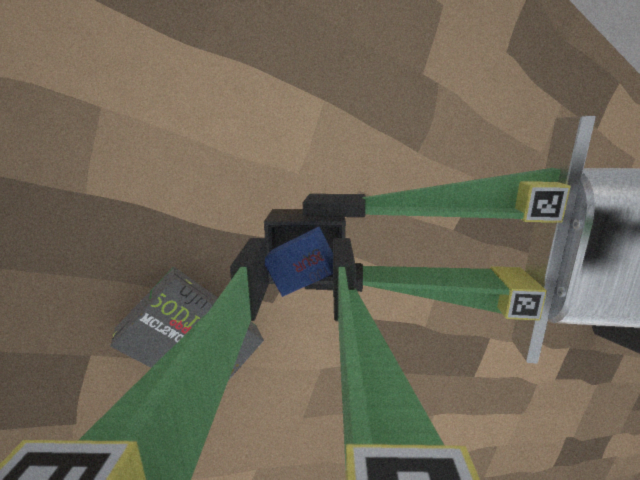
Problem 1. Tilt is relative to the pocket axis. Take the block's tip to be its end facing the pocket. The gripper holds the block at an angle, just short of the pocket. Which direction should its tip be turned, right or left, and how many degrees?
Left, 7 degrees
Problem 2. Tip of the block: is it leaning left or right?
Right.
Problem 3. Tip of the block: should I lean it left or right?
Left.
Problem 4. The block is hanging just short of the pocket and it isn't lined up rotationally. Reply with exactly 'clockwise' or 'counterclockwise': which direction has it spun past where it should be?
counterclockwise
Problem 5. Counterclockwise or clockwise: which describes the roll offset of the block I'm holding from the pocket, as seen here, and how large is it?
Counterclockwise, 27°.
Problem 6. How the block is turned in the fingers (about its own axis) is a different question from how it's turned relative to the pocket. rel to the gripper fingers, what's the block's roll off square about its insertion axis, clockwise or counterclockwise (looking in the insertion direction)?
counterclockwise
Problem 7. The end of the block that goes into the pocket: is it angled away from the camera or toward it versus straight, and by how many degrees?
Away from the camera, 6°
